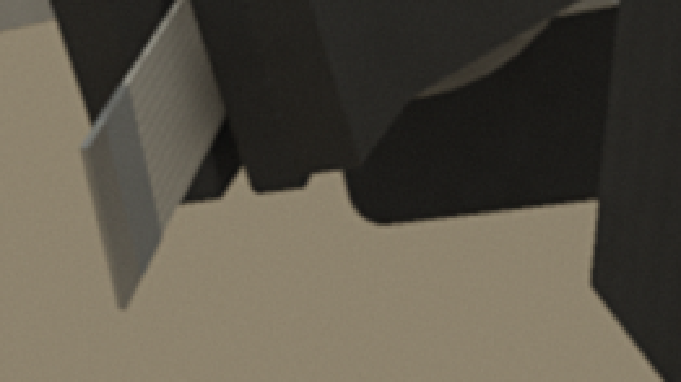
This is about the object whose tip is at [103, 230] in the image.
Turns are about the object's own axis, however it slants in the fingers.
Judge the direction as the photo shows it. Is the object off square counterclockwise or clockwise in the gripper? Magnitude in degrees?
clockwise, 10°
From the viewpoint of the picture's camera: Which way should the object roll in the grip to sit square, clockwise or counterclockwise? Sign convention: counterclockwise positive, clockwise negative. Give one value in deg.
10
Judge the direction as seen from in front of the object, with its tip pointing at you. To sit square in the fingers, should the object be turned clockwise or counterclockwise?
counterclockwise
